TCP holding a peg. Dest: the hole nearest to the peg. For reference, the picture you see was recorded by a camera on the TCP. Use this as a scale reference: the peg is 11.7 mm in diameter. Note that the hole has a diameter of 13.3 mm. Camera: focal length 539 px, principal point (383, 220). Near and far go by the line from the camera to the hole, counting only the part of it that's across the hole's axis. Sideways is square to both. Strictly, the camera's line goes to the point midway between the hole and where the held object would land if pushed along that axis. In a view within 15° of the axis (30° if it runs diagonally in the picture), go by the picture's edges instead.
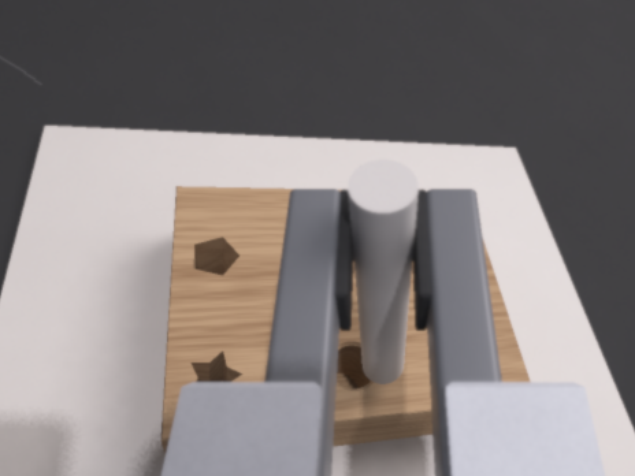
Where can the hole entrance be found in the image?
(353, 365)
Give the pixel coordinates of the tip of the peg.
(383, 363)
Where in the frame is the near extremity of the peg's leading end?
(373, 382)
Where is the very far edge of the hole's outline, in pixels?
(364, 347)
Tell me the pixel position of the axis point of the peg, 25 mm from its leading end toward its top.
(383, 324)
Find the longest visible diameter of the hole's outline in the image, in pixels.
46 px
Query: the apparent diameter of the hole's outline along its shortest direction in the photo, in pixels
42 px
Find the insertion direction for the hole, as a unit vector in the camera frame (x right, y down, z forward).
[-0.24, 0.59, 0.77]
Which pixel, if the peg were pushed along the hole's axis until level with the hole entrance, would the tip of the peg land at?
(376, 374)
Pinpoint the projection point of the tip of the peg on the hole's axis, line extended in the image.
(358, 354)
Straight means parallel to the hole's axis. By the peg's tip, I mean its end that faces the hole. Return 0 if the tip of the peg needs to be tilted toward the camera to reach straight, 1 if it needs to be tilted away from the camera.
0
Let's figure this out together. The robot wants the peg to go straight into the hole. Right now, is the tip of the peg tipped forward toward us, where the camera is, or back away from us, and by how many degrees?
Back away from us, 7 degrees.
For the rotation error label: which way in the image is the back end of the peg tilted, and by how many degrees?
Left, 12°
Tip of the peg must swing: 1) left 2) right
1
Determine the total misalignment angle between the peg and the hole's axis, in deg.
14°
